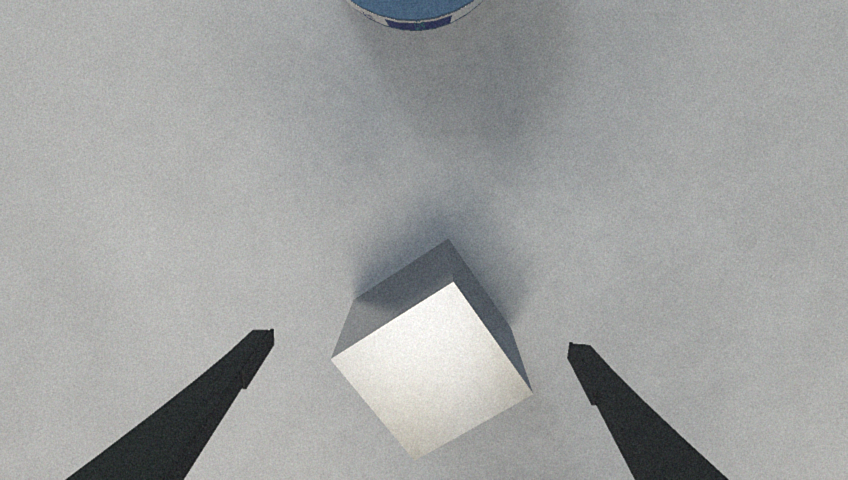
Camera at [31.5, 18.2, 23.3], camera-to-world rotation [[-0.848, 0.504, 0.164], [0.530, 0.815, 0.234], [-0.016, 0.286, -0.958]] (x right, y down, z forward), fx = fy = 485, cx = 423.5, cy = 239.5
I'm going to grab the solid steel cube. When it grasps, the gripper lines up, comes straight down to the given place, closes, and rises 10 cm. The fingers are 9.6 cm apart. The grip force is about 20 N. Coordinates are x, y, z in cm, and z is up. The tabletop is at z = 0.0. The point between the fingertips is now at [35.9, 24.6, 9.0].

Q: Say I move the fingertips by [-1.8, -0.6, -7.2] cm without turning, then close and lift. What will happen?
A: The fingers miss it, and close on air.
